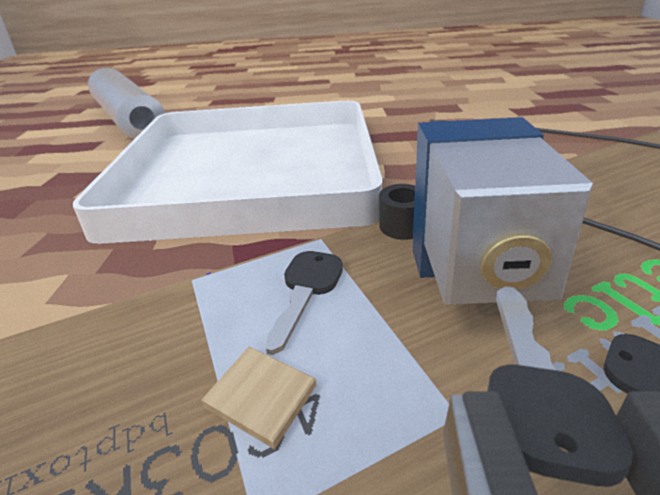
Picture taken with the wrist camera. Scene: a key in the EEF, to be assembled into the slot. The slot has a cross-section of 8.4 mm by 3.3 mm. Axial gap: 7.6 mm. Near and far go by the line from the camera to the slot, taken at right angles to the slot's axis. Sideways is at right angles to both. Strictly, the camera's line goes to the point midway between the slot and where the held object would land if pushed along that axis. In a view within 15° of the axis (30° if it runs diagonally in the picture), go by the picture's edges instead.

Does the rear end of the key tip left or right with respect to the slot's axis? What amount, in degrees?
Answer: 5° left

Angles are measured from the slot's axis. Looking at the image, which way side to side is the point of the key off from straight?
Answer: Right

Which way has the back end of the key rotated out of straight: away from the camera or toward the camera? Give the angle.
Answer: Toward the camera, 13°

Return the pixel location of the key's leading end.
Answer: (508, 290)

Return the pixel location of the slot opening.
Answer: (516, 264)

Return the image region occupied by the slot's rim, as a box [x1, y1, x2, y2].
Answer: [502, 260, 531, 269]

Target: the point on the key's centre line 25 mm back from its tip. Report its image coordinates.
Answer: (528, 349)

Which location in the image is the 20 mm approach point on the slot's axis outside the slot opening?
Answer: (545, 313)

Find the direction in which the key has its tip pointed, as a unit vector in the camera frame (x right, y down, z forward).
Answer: [0.19, -0.33, 0.92]

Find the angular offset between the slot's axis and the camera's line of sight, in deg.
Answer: 45

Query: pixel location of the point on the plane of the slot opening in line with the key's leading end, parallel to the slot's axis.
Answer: (499, 274)

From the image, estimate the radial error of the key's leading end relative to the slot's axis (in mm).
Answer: 6
